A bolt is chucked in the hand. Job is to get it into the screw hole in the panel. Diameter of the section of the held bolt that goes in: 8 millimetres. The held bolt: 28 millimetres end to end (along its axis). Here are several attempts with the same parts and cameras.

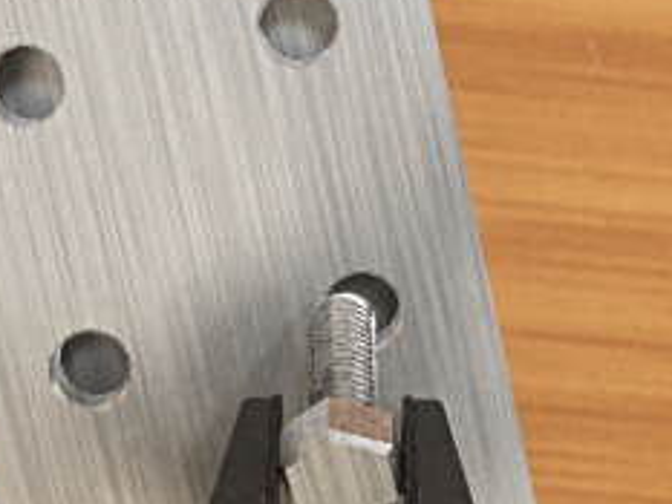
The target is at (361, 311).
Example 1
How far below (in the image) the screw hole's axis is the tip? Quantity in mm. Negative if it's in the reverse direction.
+0.3

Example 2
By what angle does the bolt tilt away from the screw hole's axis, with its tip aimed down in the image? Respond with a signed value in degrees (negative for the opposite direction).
-25

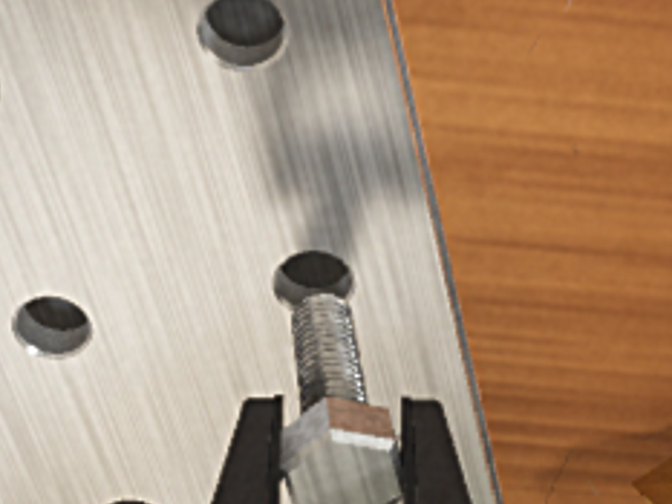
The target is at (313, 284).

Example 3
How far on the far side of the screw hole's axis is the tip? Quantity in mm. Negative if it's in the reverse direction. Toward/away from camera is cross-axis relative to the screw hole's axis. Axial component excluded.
+1.0

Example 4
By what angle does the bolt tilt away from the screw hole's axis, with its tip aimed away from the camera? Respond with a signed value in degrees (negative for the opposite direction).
0

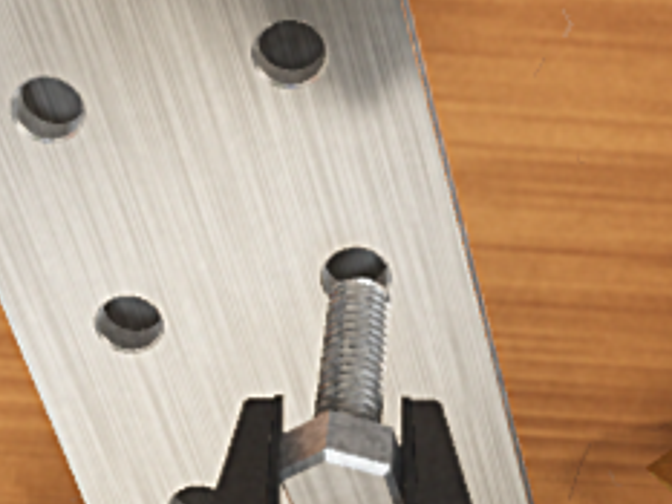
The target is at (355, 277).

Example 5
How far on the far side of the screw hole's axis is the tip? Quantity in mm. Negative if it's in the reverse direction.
-16.0

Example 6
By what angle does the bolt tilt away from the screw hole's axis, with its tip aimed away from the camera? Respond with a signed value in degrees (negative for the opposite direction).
-15

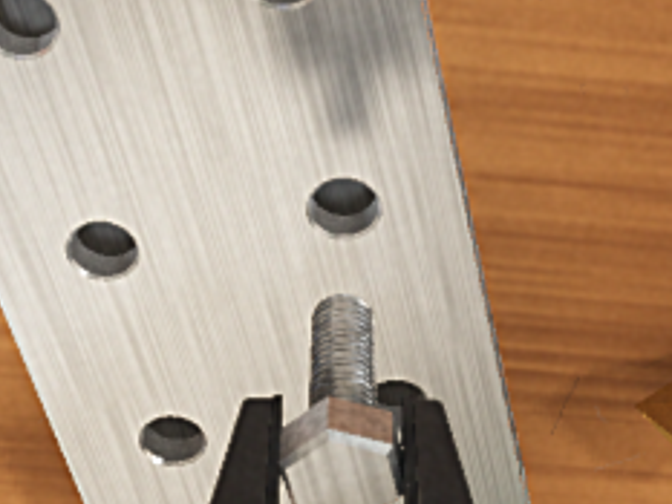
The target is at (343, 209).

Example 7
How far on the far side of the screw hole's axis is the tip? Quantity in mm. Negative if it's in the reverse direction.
0.0

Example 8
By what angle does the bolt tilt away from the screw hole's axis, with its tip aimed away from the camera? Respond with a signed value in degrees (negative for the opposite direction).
0

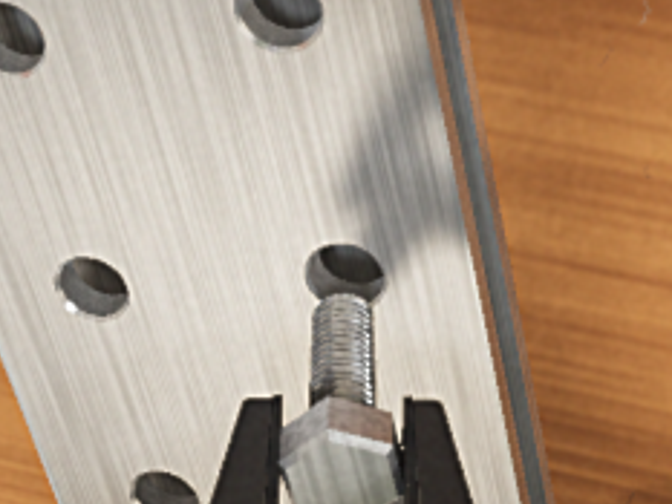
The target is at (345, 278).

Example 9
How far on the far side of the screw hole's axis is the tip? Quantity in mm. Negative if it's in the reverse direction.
+3.7

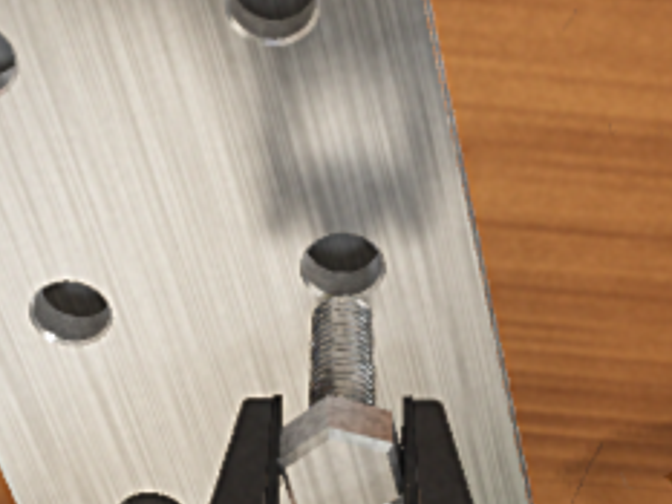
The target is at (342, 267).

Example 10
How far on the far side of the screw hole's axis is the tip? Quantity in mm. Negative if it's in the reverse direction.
+6.9

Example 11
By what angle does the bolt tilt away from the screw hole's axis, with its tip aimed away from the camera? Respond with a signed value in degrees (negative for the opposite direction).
+1

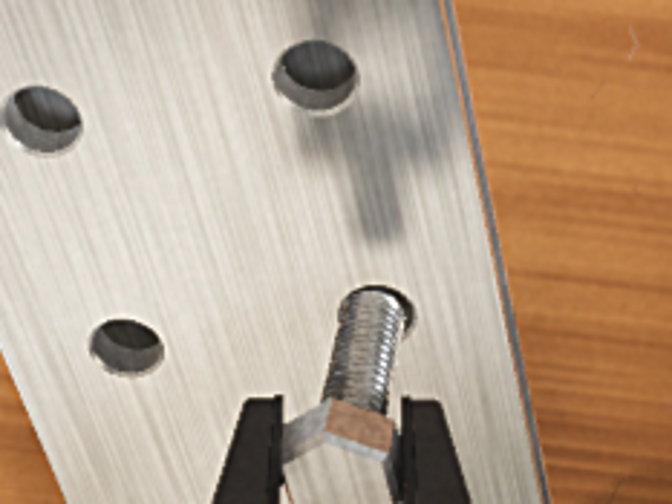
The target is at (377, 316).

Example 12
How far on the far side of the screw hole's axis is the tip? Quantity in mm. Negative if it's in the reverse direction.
-7.8

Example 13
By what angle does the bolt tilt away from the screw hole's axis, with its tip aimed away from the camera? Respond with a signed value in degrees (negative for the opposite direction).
-2

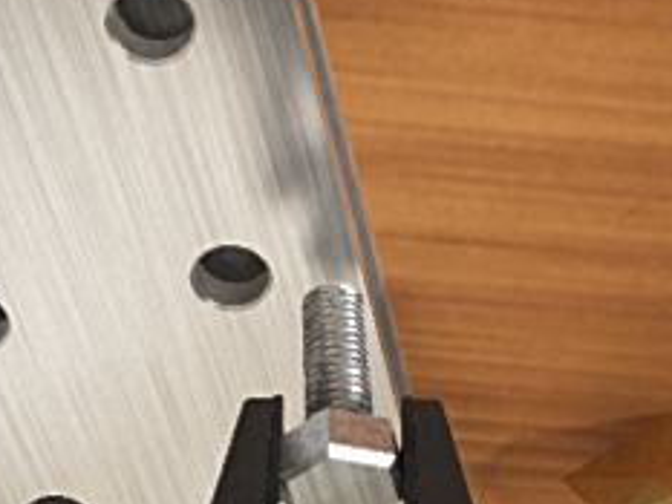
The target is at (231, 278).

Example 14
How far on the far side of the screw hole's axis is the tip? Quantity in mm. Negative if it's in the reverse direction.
-1.3

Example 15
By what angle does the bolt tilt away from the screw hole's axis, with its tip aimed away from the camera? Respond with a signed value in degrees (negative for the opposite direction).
-7
